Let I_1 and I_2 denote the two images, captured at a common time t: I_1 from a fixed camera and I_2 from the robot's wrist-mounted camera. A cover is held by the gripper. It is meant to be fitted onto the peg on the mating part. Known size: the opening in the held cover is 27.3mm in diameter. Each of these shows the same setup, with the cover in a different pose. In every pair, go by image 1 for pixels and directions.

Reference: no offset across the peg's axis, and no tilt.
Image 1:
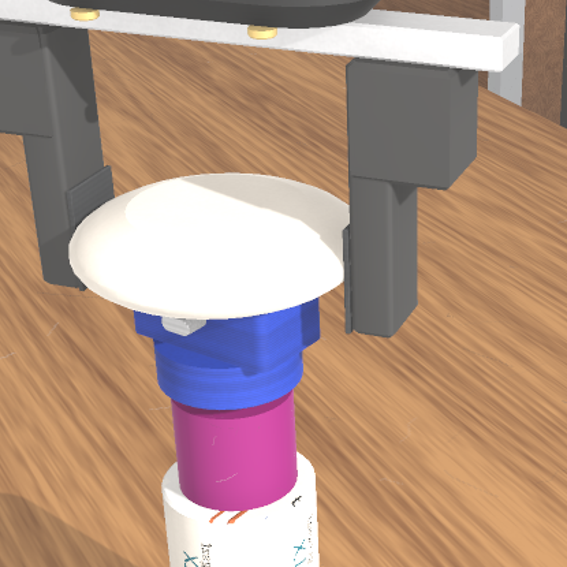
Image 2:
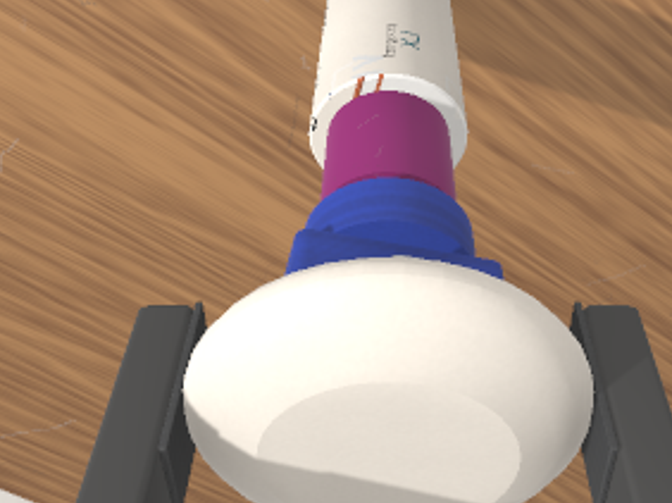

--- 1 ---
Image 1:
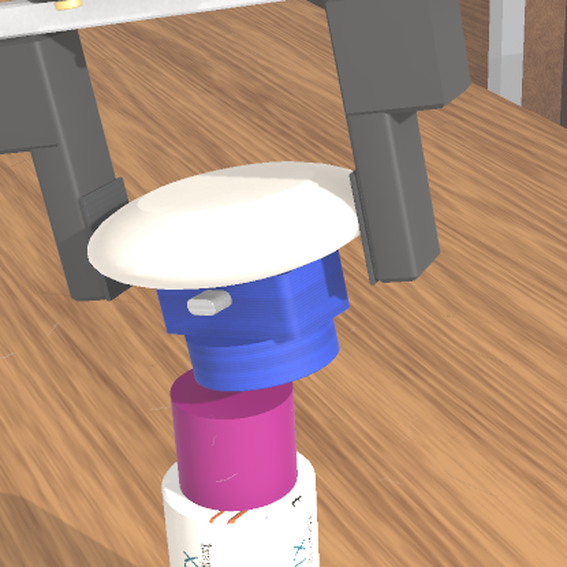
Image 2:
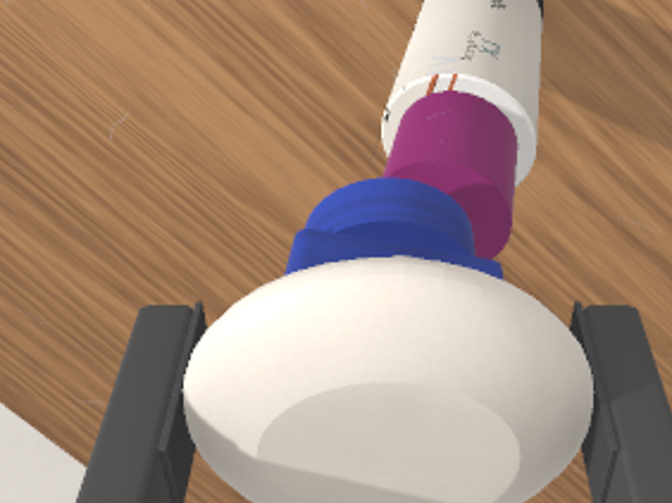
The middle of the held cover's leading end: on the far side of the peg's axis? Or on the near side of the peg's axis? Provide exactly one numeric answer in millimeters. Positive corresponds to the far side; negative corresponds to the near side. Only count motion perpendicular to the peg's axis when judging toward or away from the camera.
-4
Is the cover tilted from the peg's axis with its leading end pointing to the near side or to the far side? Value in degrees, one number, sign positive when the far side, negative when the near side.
-9
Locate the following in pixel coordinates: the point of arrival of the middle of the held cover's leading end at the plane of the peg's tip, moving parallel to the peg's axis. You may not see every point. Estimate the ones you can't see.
(269, 394)

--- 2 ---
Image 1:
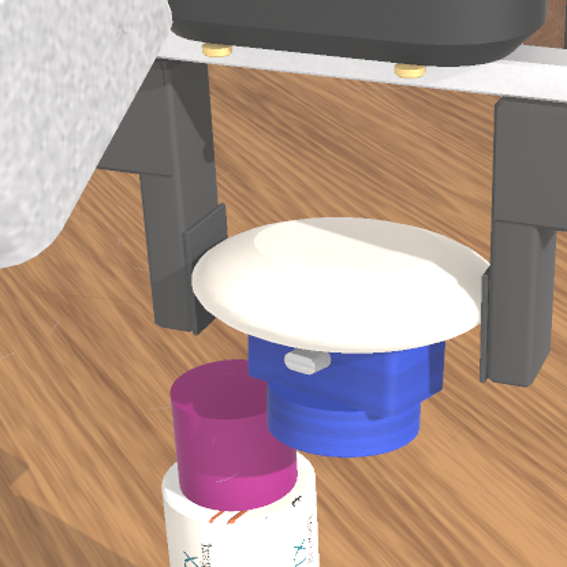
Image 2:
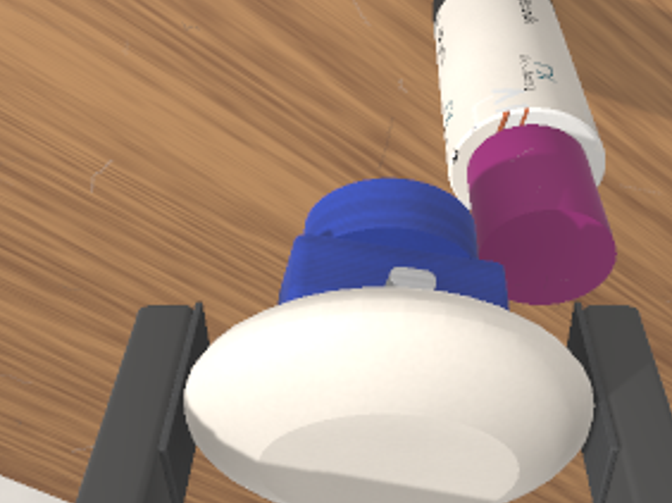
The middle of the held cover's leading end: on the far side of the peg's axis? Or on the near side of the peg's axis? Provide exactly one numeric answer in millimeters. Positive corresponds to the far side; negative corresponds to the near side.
-21
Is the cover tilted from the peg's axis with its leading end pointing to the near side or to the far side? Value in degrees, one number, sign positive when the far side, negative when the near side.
-6
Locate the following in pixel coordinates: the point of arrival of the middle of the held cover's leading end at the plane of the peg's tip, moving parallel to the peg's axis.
(344, 434)

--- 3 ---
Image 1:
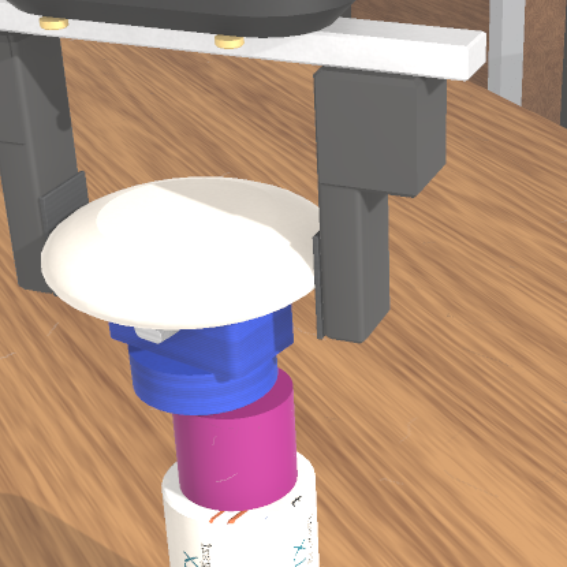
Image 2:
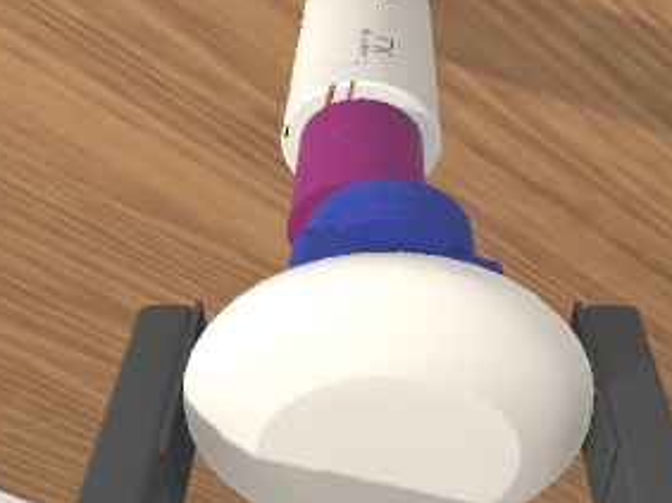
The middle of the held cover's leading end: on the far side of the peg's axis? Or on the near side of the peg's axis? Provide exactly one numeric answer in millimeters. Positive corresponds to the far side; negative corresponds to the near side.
2
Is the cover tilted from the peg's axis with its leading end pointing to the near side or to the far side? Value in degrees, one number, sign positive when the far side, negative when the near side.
2
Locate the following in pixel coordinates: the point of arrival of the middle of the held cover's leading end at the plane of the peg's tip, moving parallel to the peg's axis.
(206, 384)

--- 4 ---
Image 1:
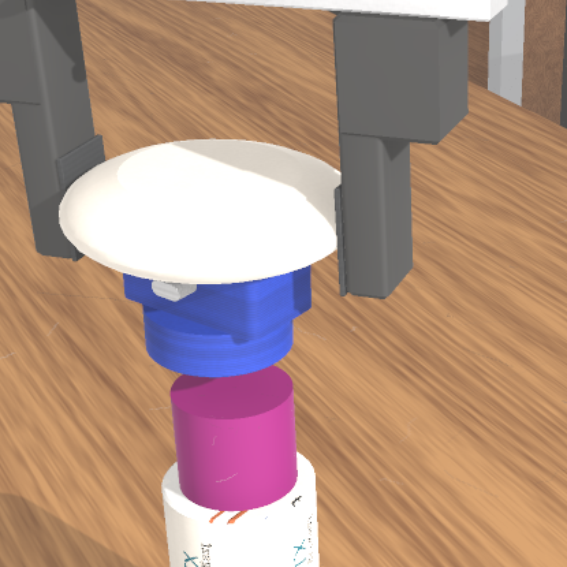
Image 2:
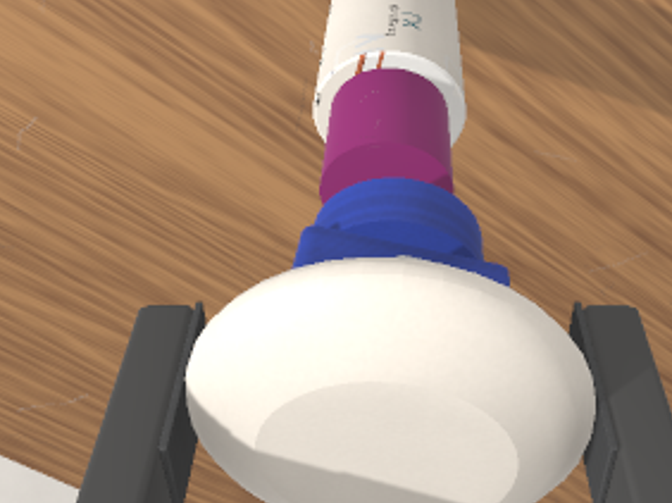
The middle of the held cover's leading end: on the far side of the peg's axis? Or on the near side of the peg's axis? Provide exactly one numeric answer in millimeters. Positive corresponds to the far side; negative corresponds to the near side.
1
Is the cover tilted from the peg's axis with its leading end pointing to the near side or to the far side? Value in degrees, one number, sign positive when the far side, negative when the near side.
1
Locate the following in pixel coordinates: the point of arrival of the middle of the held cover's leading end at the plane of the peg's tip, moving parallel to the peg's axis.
(223, 385)

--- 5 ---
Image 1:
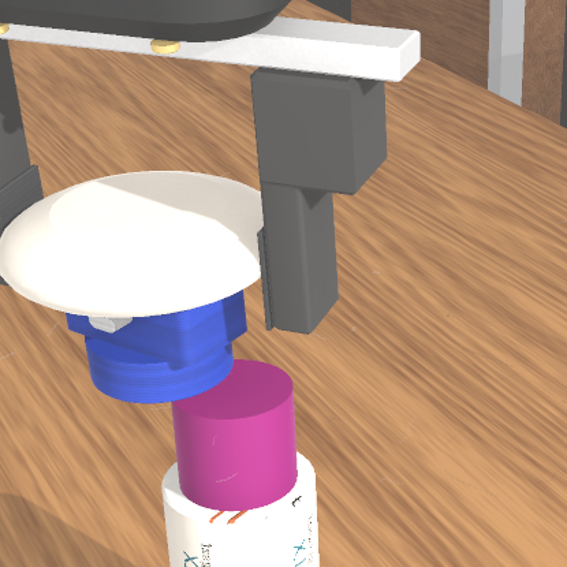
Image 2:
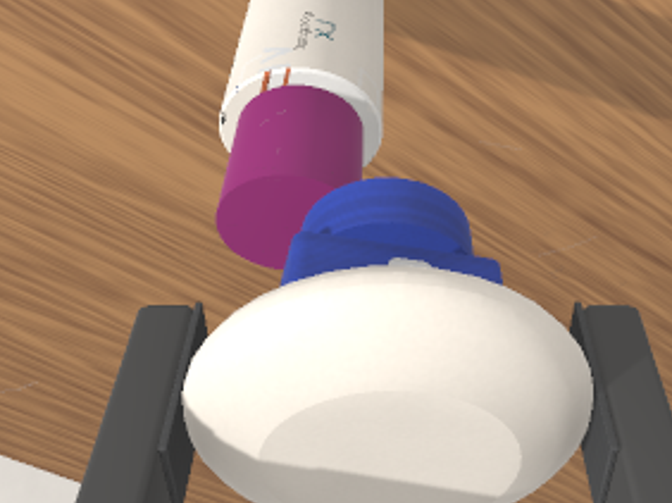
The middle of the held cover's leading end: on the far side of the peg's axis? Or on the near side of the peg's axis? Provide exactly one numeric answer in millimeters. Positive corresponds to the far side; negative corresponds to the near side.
10
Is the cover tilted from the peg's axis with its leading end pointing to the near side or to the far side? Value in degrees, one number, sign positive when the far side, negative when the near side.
1
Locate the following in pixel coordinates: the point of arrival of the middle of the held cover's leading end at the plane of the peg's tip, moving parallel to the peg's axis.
(163, 370)
